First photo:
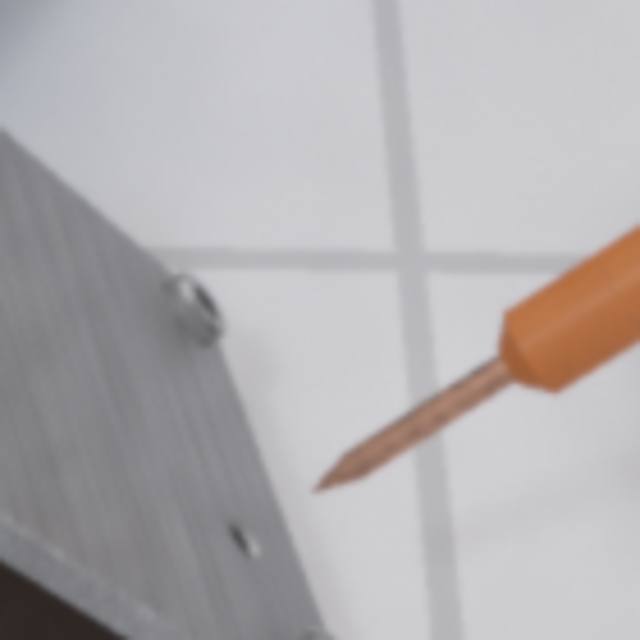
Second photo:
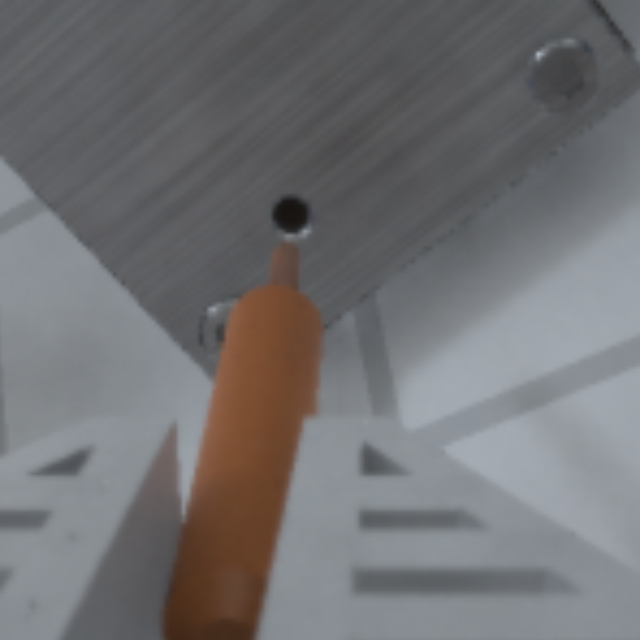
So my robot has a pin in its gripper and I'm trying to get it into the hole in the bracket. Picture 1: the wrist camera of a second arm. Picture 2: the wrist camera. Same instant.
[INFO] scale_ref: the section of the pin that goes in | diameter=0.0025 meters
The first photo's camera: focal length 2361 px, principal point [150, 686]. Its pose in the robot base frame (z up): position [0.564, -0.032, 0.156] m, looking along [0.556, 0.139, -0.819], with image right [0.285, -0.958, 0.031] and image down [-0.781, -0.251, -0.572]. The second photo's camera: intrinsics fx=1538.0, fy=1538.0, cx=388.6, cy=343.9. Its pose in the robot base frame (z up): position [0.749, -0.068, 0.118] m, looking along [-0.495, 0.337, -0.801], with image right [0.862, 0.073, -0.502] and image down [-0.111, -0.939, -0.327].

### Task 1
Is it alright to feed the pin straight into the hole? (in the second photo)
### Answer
Yes. It's lined up and straight, so push it straight in.
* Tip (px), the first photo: [313, 491]
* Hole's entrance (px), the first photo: [242, 537]
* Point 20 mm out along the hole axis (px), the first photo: [463, 394]
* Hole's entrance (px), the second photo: [290, 217]
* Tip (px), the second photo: [288, 241]
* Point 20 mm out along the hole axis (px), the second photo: [275, 299]
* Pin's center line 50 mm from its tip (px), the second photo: [242, 547]
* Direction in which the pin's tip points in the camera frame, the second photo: [-0.01, -0.40, 0.91]
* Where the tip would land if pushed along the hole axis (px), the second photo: [293, 217]
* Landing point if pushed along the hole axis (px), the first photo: [243, 536]
